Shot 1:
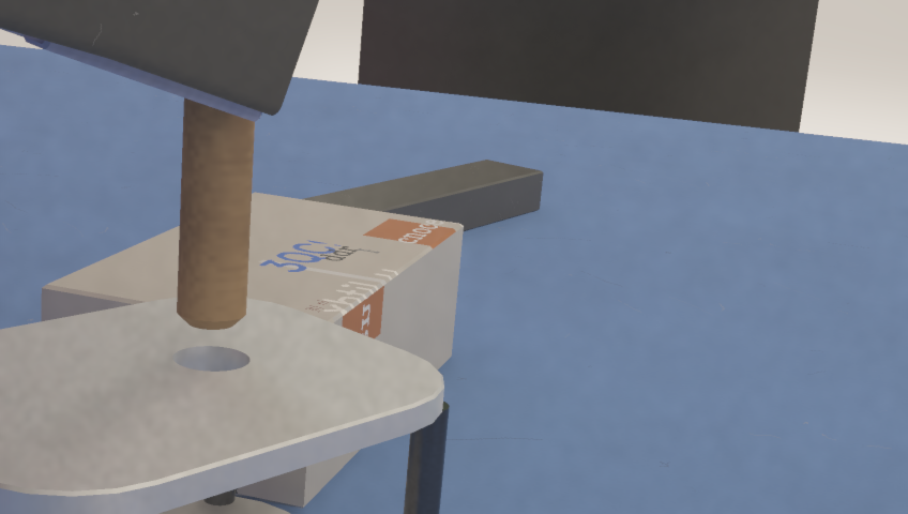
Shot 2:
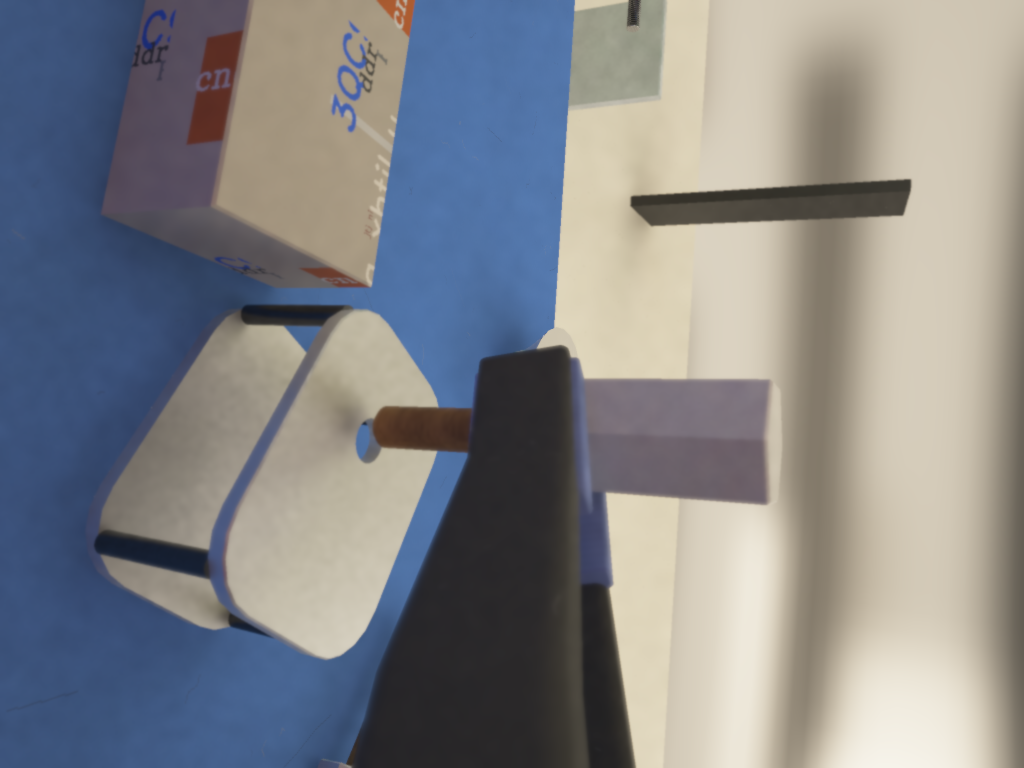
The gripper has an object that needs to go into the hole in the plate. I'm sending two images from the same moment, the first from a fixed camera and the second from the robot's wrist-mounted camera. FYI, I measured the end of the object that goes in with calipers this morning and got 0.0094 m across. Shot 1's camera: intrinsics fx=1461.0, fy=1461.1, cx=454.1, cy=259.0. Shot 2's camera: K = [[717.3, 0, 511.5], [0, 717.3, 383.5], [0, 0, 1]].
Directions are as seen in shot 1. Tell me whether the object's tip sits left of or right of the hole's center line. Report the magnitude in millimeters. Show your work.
Leading end at [211, 323], hole at [211, 358]
Gap along the axis ≈ 3.7 mm
Pushed straight in, it lands at [209, 349]
Its miss has a component of 2.2 px left
Scale that way ≈ 7.43 px/mm
Offset = 2.2 / 7.43 = 0.3 mm
So: 0.3 mm left
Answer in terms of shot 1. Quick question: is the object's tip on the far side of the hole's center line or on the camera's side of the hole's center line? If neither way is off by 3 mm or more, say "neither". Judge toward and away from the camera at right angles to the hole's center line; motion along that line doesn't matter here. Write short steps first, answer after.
Shot 1: leading end at [211, 323], hole at [211, 358]
Shot 2: leading end at [380, 426], hole at [369, 440]
Let g be the gap along the axis, d the offset away from shot 1's camera, and s the offset to the right in shot 1
s ≈ -0.3 mm
In shot 1 it looks 4.7 mm out along the axis: 0.94 g + 0.33 d = 4.7
In shot 2 it looks -3.4 mm across the axis (down is positive): -0.93 d - 0.37 s = -3.4
Solving: g = 3.7 mm, d = 3.8 mm
So: Far side
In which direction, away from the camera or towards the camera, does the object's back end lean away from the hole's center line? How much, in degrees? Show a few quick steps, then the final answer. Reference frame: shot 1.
Leading end at [211, 323]
20 mm back along its center line: [216, 179]
If it were straight, that would be at [218, 180]
The difference has a component of 1.5 px away from the camera
At about 1.59 px/mm, that's 1.5 / 1.59 = 0.9 mm
Its back end leans asin(0.9 / 20) = 3° that way, so its leading end points towards the camera
So: 3° away
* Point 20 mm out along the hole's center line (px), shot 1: [218, 214]
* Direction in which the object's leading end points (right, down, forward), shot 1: [-0.07, 0.97, 0.21]
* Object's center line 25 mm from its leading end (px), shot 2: [478, 430]
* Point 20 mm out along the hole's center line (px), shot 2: [445, 448]
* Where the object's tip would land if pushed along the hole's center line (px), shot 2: [367, 425]
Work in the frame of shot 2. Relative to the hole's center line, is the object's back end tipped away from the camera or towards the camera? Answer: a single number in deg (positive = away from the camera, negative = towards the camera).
-1
